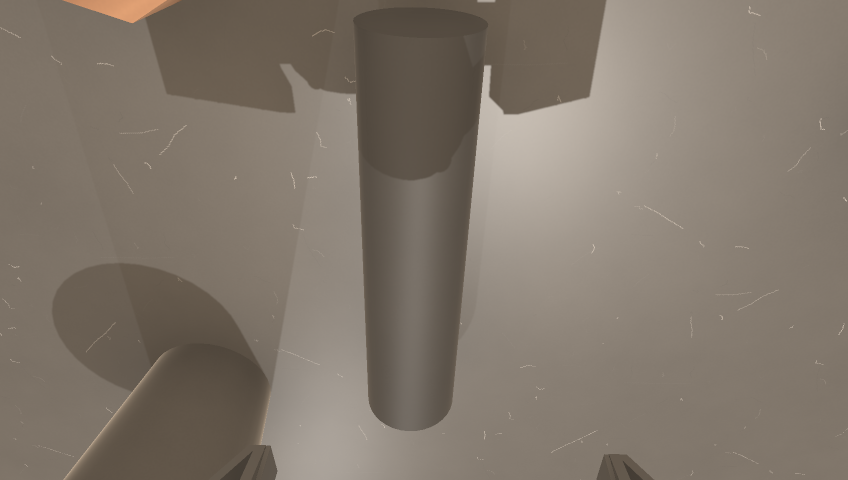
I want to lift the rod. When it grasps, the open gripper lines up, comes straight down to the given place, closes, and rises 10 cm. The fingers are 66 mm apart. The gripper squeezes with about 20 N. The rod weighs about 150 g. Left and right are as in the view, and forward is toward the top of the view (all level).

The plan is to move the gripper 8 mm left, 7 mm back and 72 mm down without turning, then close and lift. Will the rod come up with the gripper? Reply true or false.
false
